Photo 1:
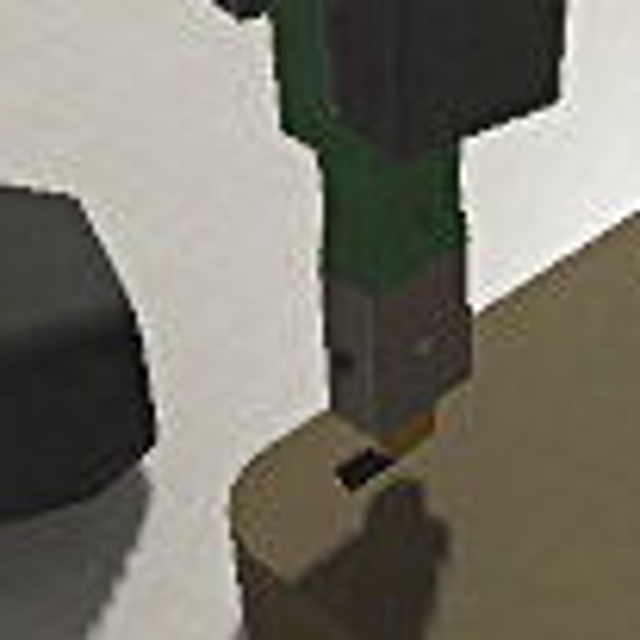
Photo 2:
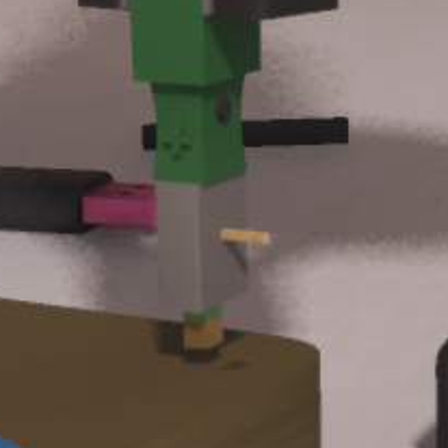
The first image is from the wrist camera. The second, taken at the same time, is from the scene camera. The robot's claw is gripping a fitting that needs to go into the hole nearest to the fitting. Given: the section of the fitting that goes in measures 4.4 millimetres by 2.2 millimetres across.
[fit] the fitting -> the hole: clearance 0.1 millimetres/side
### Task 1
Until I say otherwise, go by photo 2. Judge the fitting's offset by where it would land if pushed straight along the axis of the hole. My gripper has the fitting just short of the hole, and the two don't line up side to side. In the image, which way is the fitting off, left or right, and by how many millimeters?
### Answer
Left, 2.9 mm
